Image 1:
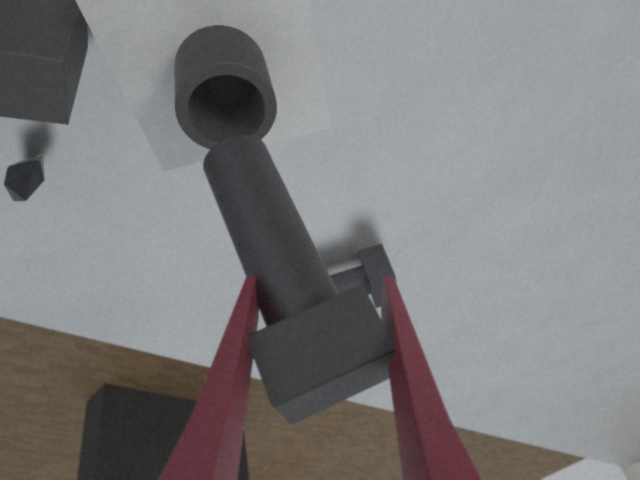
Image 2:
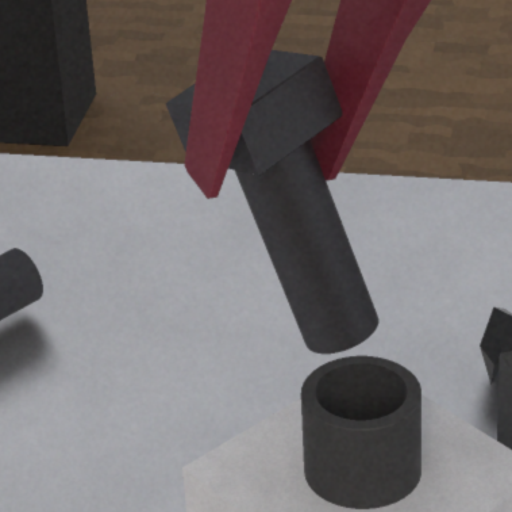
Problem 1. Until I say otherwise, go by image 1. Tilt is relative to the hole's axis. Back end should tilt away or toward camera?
toward
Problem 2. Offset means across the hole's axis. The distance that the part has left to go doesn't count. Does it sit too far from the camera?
Yes.
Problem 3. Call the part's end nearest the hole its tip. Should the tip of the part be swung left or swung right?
It should be swung right.
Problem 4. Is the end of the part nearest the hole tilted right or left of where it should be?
left
